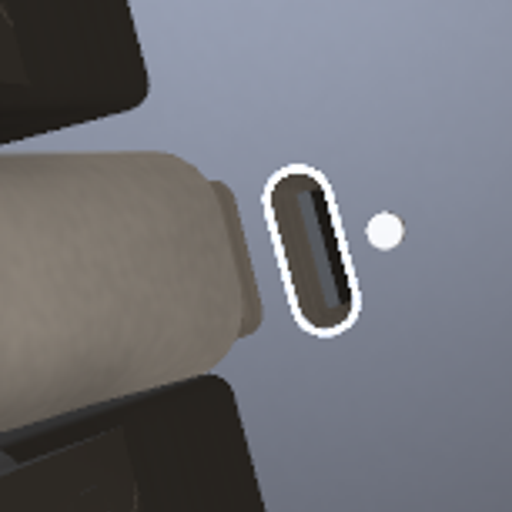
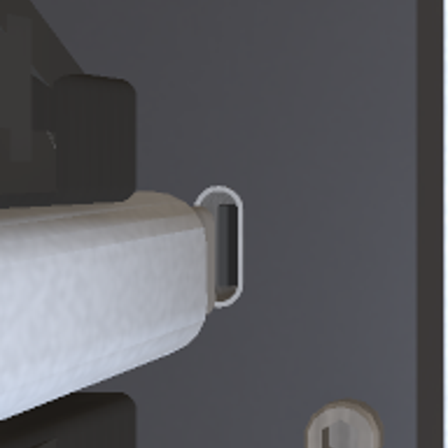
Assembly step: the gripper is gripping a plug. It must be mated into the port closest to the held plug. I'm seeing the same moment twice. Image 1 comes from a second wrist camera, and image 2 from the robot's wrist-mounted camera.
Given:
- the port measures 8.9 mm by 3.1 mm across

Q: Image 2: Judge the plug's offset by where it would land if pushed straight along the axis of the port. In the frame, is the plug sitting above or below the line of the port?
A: Below
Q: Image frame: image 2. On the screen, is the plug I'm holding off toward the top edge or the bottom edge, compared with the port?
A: bottom
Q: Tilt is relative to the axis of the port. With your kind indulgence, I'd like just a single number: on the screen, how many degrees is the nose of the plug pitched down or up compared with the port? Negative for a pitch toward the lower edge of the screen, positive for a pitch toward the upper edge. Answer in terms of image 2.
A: +1.9°
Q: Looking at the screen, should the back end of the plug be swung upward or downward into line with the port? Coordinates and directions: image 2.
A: upward
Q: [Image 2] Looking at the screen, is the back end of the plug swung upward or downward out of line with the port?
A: downward
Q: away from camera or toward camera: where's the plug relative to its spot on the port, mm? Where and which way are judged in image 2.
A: toward camera, 1.3 mm
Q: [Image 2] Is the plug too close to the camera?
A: Yes.
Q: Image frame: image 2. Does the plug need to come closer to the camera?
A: No.
